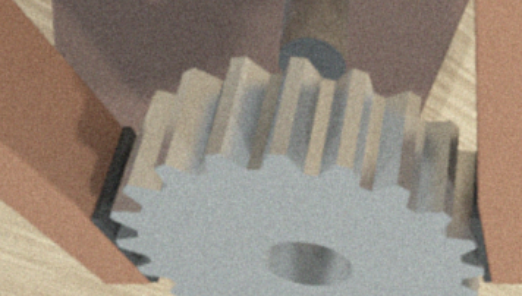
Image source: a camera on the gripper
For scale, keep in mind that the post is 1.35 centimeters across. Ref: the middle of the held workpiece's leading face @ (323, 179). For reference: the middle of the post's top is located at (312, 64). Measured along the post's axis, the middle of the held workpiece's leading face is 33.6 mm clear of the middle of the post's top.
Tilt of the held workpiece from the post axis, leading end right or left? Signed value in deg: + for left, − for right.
-5.4

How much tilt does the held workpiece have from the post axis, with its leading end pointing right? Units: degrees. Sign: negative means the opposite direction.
+5.4

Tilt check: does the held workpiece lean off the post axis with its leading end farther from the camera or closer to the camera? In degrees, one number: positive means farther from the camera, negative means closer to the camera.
-6.8

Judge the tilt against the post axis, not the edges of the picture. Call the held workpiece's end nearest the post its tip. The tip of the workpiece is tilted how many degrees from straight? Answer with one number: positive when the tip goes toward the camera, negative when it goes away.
+6.8°

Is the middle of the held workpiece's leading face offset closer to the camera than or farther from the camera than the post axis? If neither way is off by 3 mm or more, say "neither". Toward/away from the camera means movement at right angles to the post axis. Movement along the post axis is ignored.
neither

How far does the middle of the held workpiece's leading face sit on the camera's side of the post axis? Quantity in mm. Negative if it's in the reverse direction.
+2
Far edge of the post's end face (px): (311, 88)
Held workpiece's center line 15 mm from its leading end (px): (311, 248)
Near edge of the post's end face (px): (314, 38)
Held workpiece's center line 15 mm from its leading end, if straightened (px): (320, 243)
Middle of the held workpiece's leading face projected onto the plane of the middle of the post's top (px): (331, 58)
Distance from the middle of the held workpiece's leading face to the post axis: 4 mm
